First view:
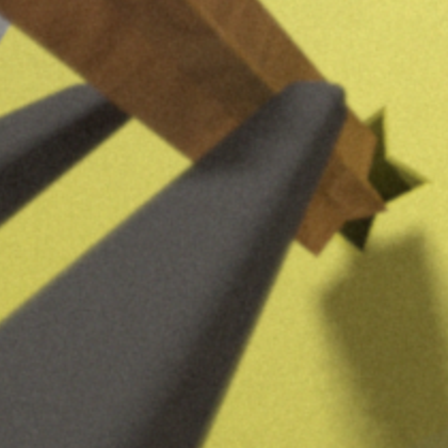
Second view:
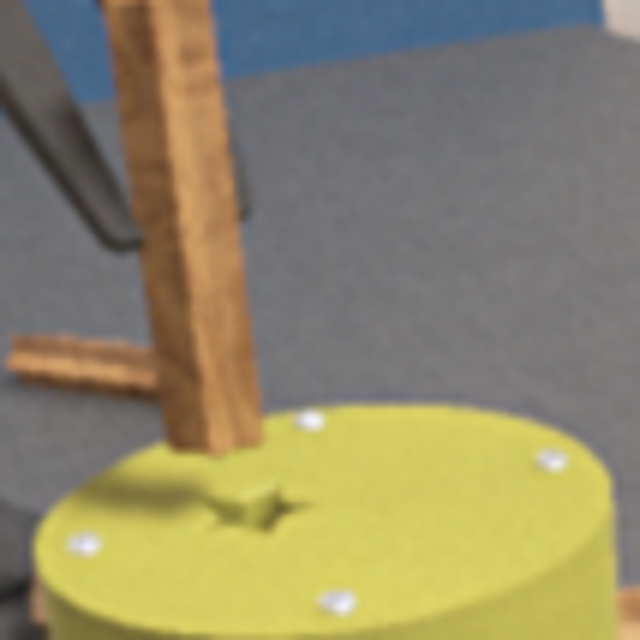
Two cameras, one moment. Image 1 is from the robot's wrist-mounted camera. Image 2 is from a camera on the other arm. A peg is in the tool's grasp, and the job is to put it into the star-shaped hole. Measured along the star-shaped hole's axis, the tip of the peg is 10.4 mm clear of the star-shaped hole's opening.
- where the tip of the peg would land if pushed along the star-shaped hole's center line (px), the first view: (356, 216)

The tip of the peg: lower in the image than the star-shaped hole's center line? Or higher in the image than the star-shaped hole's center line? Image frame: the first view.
lower

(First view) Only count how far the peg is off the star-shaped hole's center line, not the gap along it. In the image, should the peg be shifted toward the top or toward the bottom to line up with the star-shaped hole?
Toward the top
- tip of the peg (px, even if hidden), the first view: (331, 193)
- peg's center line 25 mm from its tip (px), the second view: (198, 300)
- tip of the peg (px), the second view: (218, 447)

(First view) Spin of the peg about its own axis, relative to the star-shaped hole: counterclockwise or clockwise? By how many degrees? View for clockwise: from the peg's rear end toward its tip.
18° clockwise

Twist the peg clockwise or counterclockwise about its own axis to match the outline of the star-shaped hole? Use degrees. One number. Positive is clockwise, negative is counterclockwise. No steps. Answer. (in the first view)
-18
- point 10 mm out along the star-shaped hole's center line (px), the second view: (244, 452)
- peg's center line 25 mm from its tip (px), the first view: (258, 125)
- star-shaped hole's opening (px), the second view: (251, 509)
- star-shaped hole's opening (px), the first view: (346, 182)
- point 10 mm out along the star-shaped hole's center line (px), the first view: (323, 158)
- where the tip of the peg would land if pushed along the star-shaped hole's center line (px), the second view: (226, 506)

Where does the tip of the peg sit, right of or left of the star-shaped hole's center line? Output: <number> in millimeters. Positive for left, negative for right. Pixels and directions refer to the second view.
+4.0

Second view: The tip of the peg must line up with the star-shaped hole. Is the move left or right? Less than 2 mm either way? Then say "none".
right
